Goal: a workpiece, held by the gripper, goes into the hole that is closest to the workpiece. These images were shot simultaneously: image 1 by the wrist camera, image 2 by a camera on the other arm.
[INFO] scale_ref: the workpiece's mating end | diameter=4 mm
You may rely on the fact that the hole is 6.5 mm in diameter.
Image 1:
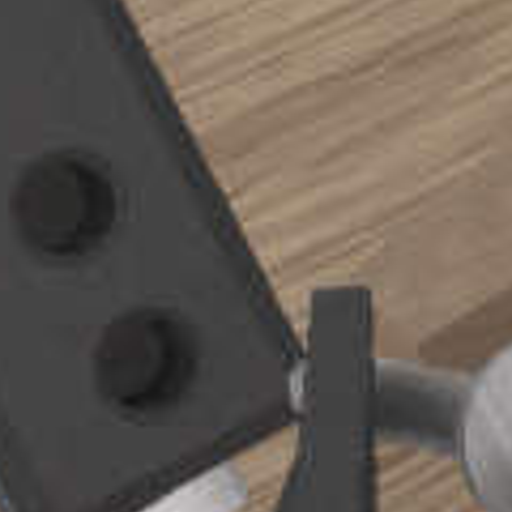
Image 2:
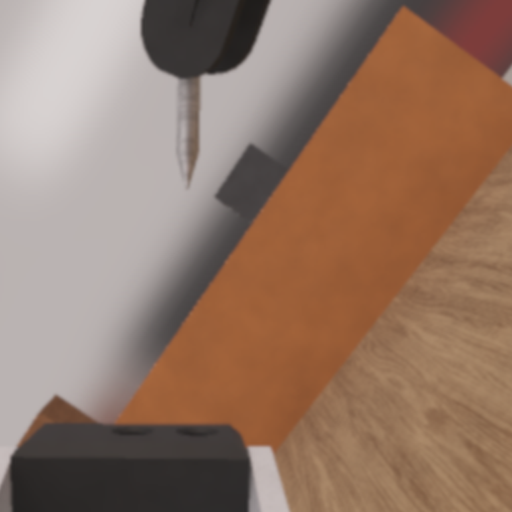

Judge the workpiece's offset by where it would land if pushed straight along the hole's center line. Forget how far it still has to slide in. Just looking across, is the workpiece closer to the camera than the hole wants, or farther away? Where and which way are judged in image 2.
farther away
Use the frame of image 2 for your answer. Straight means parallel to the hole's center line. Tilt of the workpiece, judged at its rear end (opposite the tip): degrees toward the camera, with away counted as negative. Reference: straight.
-4°
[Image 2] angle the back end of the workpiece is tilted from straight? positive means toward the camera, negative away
-4°
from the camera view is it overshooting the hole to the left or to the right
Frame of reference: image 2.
to the left
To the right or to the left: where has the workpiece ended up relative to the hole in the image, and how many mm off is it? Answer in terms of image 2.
To the left, 2 mm
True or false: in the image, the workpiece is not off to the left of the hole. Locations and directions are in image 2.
False
